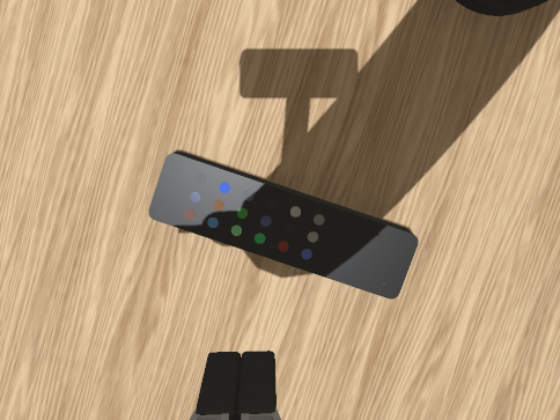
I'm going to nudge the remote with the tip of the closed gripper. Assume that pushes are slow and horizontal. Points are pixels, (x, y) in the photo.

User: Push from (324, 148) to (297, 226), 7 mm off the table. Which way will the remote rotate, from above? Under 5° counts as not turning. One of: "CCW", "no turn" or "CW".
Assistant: CW
